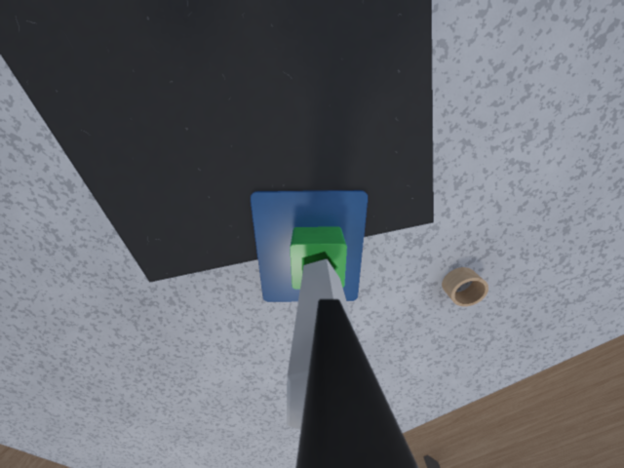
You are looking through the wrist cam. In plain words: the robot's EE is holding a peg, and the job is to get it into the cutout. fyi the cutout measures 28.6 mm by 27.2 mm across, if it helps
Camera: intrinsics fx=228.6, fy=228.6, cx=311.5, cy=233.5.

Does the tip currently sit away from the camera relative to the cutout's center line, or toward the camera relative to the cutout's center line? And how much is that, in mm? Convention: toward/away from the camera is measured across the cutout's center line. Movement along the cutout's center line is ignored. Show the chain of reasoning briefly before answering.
Tip at (319, 276), cutout at (318, 267)
Gap along the axis ≈ 14.2 mm
Pushed straight in, it lands at (318, 266)
Its miss has a component of 1.4 px toward the camera
Scale that way ≈ 1.05 px/mm
Offset = 1.4 / 1.05 = 1.3 mm
Answer: Toward, 1.3 mm

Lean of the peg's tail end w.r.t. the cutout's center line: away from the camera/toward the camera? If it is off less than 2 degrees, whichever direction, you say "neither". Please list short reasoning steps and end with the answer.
Tip at (319, 276)
30 mm back along its center line: (320, 294)
If it were straight, that would be at (321, 305)
The difference has a component of 9.4 px toward the camera
At about 1.26 px/mm, that's 9.4 / 1.26 = 7.5 mm
Its tail end leans asin(7.5 / 30) = 14° that way, so its tip points away from the camera
Answer: Toward

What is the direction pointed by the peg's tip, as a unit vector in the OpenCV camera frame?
[0.01, -0.18, 0.98]

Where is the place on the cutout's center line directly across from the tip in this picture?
(318, 278)

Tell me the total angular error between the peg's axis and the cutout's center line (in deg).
14 degrees
